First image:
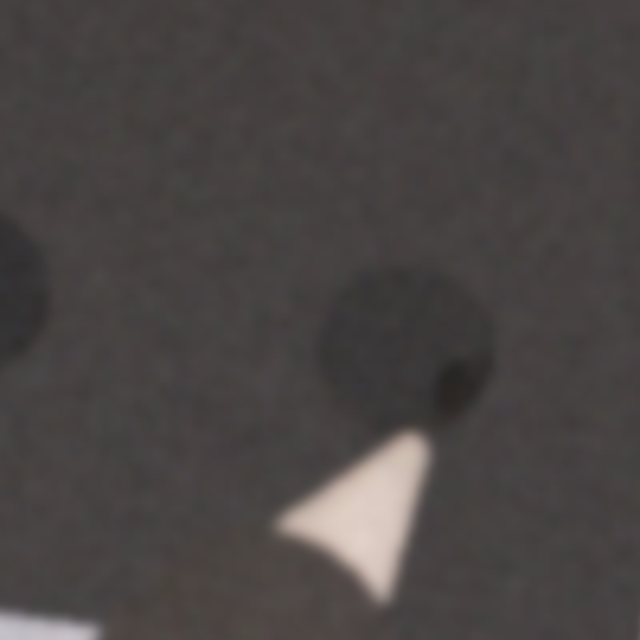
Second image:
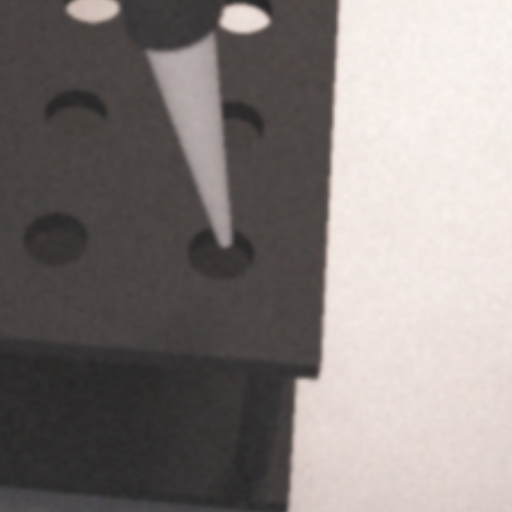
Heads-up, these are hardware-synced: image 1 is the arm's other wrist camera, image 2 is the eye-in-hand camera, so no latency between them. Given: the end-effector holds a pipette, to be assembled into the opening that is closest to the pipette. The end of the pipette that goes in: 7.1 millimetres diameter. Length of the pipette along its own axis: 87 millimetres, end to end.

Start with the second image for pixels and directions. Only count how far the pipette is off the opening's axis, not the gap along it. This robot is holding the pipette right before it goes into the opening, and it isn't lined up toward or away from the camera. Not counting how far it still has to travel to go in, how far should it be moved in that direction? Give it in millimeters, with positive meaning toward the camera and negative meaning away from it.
-3.1 mm

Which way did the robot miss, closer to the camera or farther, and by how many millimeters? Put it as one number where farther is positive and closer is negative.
-3.1 mm

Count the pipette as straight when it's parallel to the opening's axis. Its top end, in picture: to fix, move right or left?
right

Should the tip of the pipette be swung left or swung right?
It should be swung left.
